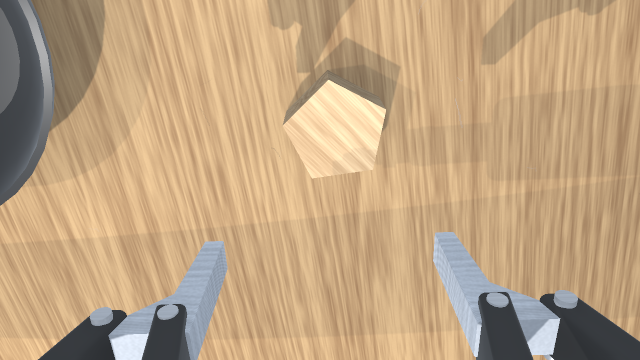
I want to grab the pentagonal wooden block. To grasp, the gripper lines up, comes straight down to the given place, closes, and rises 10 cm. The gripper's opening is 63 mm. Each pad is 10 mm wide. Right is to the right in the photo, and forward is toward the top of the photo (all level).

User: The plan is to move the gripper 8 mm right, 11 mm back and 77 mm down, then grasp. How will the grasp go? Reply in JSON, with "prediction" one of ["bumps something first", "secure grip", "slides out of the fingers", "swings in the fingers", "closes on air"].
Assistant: {"prediction": "closes on air"}

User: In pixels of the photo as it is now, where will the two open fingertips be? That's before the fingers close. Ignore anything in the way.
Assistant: (274, 186) and (408, 180)

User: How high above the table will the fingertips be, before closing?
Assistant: 6 mm
